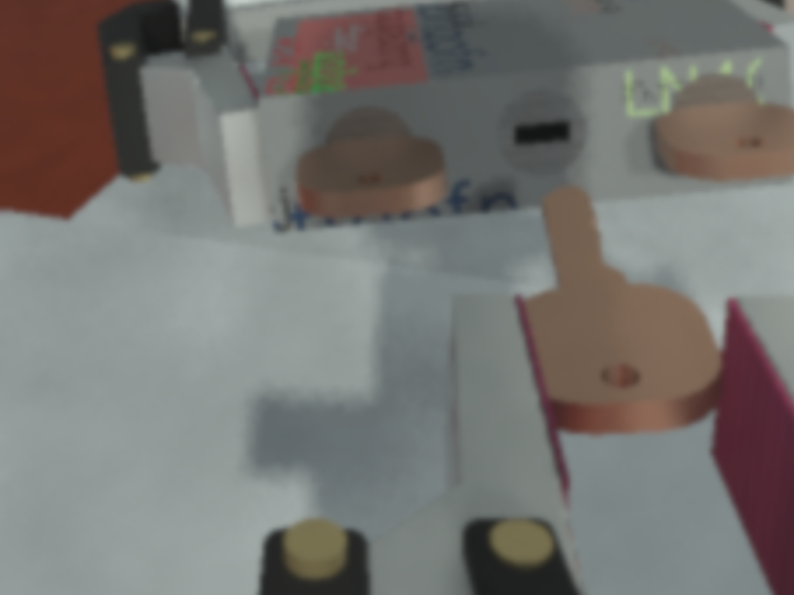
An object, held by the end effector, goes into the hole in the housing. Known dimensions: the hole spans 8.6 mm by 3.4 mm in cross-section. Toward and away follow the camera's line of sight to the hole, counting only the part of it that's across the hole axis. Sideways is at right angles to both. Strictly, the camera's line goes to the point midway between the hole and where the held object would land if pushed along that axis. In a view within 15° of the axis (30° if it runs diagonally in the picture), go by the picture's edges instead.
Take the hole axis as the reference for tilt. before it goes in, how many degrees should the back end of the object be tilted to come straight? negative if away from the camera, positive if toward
+5°
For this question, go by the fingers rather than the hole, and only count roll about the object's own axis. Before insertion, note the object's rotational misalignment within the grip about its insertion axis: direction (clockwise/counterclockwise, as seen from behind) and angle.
Counterclockwise, 6°
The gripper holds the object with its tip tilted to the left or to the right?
The tip is tilted to the right.
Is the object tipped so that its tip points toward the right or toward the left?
Its tip points toward the right.
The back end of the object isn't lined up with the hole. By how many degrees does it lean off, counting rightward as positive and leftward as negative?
-5°
